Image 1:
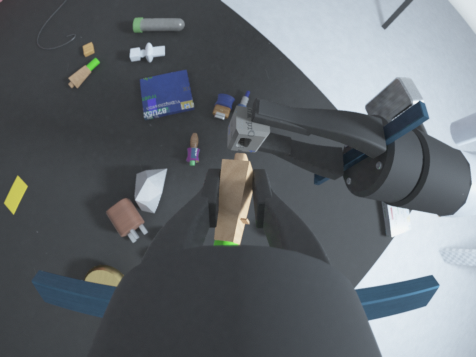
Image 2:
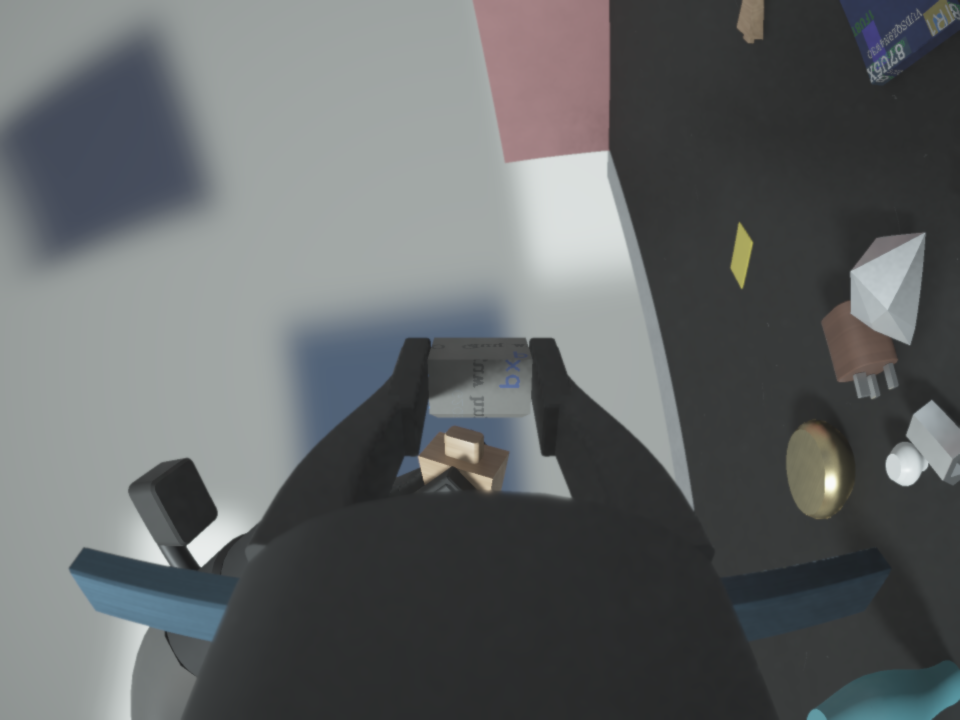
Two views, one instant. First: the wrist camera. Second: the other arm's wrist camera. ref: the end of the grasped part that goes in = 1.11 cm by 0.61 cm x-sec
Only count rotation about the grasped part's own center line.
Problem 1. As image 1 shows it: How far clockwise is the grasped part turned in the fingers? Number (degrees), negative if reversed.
-11

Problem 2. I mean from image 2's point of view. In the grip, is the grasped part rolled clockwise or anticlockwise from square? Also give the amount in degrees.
Clockwise, 11°

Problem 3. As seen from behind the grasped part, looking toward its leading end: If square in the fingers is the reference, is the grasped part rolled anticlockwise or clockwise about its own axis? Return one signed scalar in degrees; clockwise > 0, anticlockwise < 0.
-11

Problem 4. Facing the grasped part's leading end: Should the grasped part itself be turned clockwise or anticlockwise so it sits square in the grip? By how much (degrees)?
Anticlockwise, 11°
